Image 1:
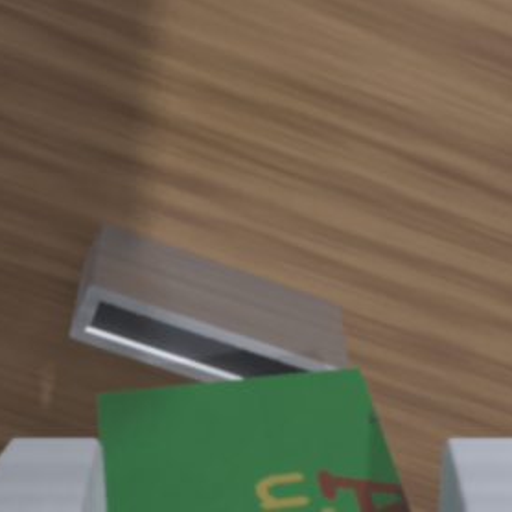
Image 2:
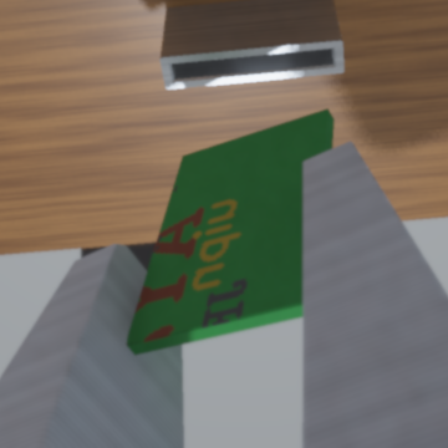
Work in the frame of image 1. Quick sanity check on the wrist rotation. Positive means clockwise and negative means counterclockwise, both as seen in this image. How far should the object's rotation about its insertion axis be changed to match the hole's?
23°

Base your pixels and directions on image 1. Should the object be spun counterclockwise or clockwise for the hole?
Clockwise

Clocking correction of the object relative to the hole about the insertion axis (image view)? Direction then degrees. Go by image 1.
CW 23 deg

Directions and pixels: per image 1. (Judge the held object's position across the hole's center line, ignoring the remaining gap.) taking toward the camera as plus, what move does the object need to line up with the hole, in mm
-3.8 mm

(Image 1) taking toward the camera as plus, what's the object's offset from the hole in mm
+3.8 mm

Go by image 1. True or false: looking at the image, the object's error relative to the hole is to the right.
True

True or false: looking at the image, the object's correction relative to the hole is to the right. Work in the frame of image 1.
False

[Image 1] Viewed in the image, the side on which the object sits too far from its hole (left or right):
Right

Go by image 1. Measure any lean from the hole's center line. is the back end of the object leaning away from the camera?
yes

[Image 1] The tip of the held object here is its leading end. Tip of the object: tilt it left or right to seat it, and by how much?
Right by 7°

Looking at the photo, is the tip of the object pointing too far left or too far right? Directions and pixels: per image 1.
It's pointing too far left.

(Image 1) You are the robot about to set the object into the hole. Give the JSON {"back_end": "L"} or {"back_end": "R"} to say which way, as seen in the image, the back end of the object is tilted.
{"back_end": "R"}
